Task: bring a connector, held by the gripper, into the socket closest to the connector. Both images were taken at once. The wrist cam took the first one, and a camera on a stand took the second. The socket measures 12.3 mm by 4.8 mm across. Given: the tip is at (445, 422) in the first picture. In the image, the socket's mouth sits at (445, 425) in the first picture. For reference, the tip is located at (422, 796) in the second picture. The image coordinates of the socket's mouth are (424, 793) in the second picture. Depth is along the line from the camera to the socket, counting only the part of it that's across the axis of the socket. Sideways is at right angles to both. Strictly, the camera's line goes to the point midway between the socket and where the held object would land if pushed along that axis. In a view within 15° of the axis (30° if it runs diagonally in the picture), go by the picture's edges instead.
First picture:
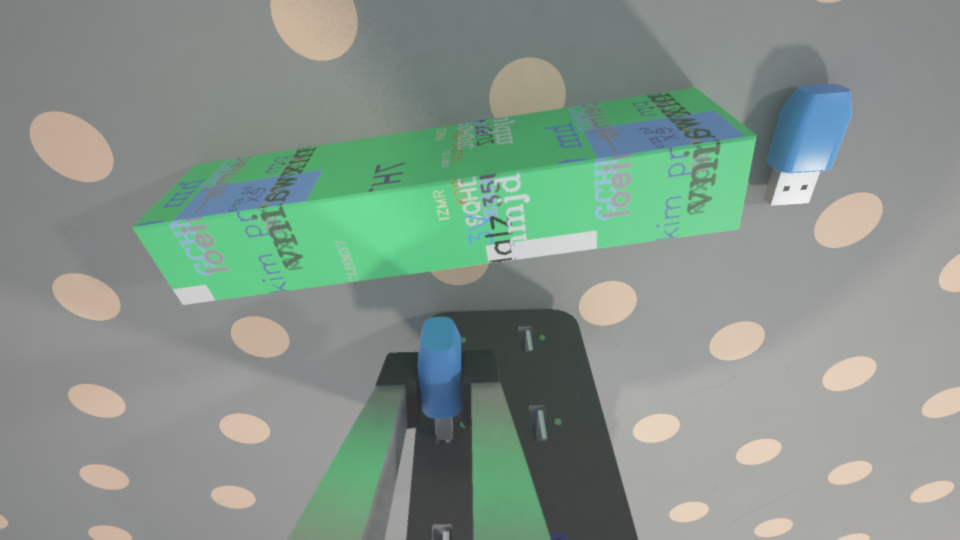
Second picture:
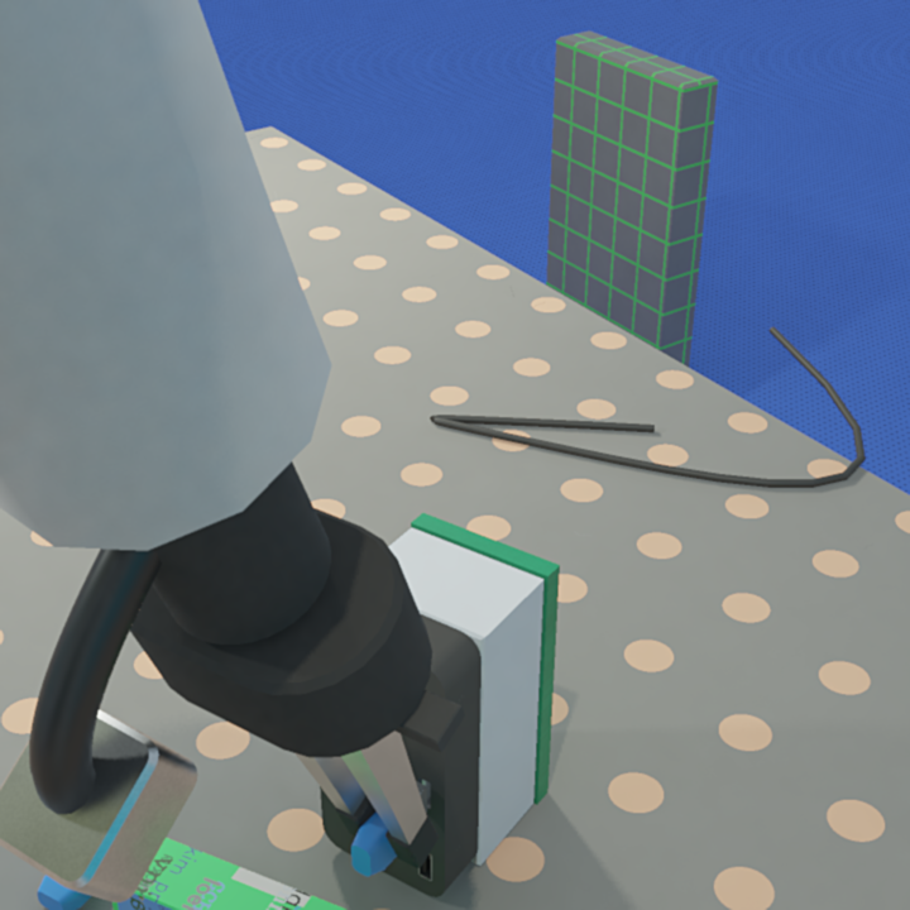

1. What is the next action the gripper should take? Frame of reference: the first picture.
It's lined up and straight, so guide it straight in.
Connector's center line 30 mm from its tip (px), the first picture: (439, 345)
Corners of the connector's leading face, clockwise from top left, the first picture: (437, 405), (453, 404), (452, 440), (436, 440)
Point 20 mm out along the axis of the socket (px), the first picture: (441, 377)
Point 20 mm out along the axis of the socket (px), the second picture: (389, 830)
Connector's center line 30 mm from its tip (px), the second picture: (368, 852)
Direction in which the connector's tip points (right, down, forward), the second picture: [0.55, -0.44, 0.71]
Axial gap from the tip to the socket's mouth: 1.5 mm
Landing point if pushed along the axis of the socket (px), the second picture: (424, 793)
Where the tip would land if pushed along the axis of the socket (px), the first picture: (445, 425)
